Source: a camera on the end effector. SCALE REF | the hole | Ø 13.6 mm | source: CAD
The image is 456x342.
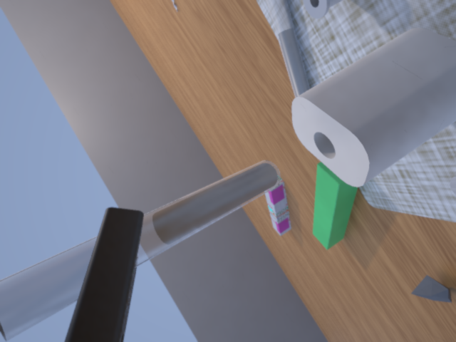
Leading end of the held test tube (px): [269, 173]
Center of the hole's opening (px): [324, 145]
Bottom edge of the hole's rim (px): [333, 158]
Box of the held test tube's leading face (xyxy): [259, 161, 280, 186]
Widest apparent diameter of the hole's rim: 31 px
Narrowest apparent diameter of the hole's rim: 15 px
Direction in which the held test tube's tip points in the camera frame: [0.71, -0.31, 0.64]
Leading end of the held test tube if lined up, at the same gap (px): [274, 177]
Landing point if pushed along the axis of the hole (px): [319, 142]
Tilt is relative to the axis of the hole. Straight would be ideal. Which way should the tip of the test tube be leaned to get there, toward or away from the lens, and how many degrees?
Toward the lens, 31°
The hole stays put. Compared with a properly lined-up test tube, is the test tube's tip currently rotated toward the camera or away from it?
The tip is rotated 31° away from the camera.
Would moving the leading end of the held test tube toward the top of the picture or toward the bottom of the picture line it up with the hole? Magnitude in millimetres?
2.5 mm down
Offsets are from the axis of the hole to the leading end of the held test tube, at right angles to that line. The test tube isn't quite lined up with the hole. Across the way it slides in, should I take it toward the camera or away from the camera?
toward
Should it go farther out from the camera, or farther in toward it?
Farther in toward the camera, 2.1 mm.
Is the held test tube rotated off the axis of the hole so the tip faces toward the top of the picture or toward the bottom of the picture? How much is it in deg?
4 deg down
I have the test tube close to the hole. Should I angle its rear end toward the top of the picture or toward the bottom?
Bottom
